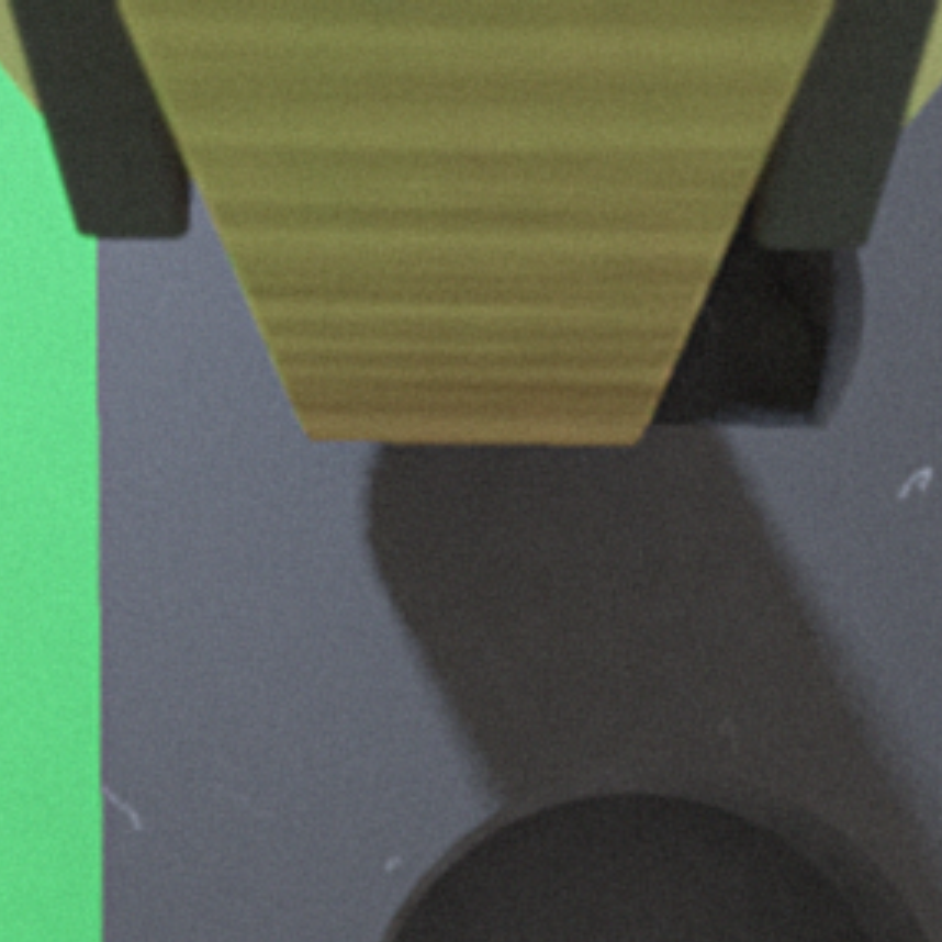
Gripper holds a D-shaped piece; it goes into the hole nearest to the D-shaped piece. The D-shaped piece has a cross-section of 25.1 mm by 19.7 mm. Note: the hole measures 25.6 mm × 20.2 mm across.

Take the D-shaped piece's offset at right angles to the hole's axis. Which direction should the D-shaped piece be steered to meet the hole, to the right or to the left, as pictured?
It should be steered to the right.
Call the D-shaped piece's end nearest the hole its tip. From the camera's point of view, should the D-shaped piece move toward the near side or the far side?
Toward the far side.
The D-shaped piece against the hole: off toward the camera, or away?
toward the camera
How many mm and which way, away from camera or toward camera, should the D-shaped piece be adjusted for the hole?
6.3 mm away from the camera.
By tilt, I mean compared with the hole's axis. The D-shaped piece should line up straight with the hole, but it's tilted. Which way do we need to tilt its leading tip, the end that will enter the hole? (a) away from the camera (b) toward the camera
b
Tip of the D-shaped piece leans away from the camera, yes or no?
Yes
